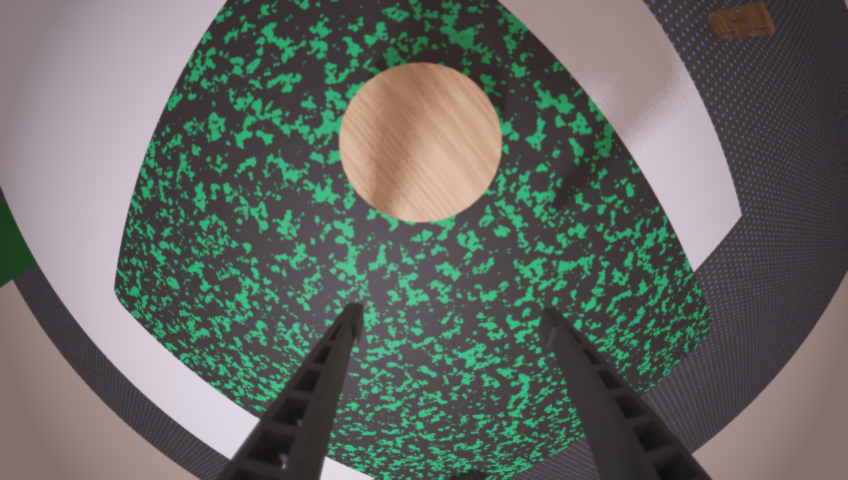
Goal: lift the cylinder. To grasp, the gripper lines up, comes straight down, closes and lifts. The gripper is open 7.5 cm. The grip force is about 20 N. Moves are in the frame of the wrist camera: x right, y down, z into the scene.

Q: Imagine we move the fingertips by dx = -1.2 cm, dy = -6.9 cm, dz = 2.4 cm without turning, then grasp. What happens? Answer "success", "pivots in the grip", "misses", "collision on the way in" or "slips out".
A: success
